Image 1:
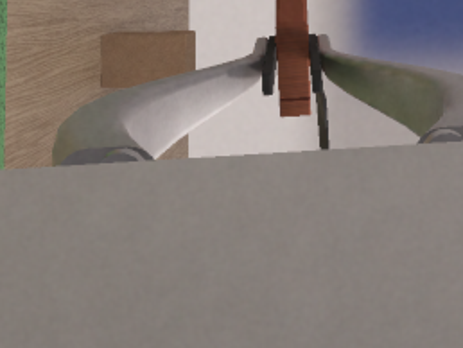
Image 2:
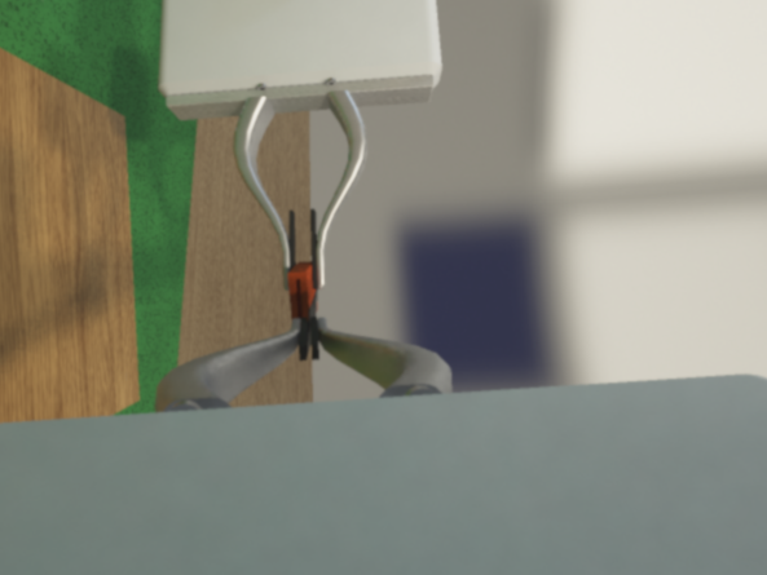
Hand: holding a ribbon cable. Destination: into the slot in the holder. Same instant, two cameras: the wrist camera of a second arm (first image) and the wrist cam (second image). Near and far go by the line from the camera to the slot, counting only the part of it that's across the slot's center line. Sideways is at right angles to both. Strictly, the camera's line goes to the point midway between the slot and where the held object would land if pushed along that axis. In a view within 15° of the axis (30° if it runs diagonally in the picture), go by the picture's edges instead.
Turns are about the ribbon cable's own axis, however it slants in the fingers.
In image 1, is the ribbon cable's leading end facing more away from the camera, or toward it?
Toward
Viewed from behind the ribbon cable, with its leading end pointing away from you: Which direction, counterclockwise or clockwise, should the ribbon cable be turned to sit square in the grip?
Counterclockwise
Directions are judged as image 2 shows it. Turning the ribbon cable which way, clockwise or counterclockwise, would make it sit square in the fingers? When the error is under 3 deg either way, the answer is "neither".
Counterclockwise
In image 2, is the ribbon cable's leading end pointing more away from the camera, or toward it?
Away
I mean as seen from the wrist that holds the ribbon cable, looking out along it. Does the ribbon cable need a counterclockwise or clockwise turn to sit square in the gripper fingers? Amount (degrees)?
Counterclockwise, 6 deg
